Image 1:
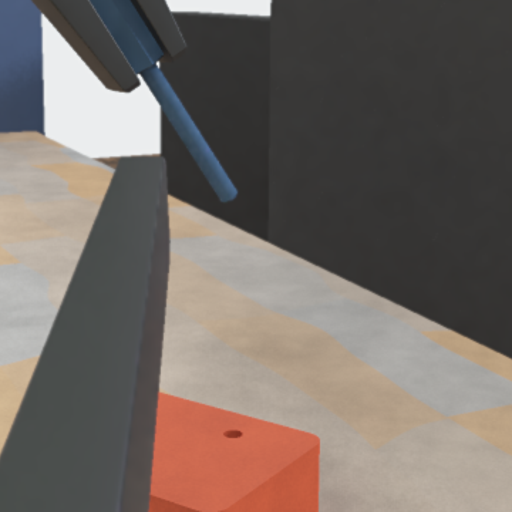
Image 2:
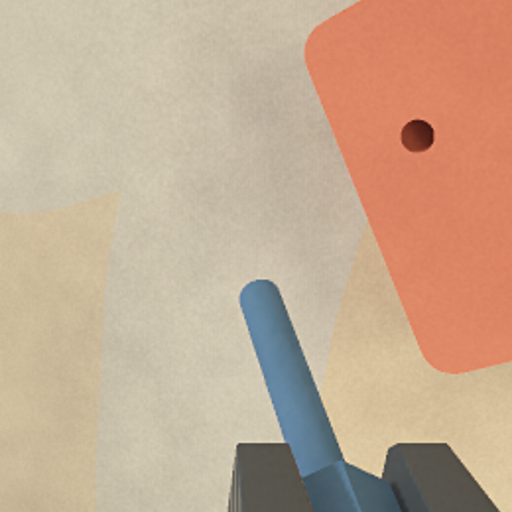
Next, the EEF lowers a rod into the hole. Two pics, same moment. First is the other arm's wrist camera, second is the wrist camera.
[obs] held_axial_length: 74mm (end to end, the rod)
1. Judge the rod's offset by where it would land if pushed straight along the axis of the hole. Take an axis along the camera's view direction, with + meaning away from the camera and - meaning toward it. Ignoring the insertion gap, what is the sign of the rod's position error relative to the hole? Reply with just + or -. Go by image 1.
+

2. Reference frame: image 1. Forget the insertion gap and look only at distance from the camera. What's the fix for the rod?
Move it toward the camera.

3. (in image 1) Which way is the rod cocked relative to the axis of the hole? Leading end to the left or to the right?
right

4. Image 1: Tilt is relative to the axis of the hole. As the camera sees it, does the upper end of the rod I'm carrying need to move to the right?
Yes

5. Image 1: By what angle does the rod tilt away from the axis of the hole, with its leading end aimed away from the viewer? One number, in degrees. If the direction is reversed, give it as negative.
11.0
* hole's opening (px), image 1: (232, 434)
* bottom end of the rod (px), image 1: (230, 198)
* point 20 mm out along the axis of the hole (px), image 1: (233, 372)
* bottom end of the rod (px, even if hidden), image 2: (258, 294)
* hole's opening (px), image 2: (417, 136)
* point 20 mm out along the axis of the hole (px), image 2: (382, 167)
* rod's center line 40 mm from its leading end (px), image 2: (318, 464)
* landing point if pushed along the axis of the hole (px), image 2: (414, 149)
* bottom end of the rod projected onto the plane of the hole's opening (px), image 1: (229, 431)

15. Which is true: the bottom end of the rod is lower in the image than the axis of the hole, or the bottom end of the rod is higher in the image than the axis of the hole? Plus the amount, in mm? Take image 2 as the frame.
lower, 2.5 mm

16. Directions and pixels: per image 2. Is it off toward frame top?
No
